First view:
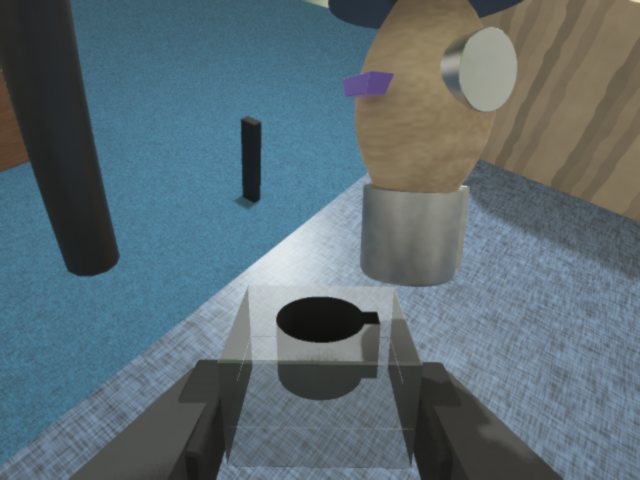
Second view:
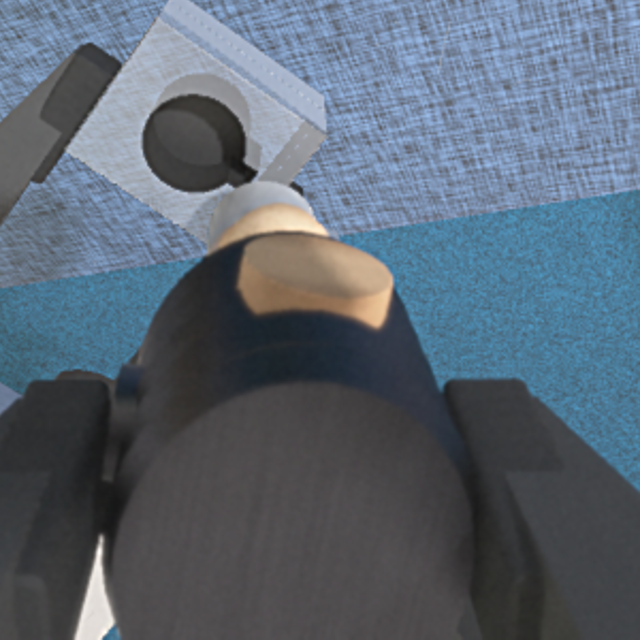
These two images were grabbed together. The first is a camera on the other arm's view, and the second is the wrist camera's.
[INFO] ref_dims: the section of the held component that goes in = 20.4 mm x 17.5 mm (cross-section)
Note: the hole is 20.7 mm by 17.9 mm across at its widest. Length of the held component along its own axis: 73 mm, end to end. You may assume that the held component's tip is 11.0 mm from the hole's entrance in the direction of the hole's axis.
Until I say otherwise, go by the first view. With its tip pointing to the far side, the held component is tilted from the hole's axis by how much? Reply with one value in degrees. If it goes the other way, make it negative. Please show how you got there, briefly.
If it were straight, the held component would be seen about 66° from end-on
It's seen about 73° from end-on
Its back end leans 73 - 66 = 7° to the far side, so its tip points to the near side
Answer: -7

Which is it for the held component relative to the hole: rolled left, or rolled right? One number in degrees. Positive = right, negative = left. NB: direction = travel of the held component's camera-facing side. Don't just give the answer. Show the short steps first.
Across its tip, its midline runs from x=362, y=278 to x=445, y=265
Matched to the hole, that would run from x=355, y=270 to x=457, y=272
So it's rolled about 26° right
Answer: +26

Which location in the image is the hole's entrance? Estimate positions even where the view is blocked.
x=320, y=317

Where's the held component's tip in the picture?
x=406, y=271

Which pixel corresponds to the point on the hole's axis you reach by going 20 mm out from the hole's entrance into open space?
x=321, y=222

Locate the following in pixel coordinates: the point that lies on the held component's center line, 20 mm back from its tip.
x=414, y=163

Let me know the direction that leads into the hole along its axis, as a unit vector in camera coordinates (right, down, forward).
[-0.01, 0.94, 0.34]

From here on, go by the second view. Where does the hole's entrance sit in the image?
x=194, y=144

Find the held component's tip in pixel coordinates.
x=262, y=231

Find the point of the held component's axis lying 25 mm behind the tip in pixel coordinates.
x=268, y=300

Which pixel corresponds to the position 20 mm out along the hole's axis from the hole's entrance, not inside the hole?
x=178, y=191

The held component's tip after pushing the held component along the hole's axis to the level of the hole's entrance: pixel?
x=265, y=203

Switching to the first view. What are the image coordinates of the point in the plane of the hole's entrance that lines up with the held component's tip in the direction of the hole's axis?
x=401, y=322

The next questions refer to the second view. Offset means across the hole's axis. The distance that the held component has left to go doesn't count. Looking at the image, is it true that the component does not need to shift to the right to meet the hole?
Yes
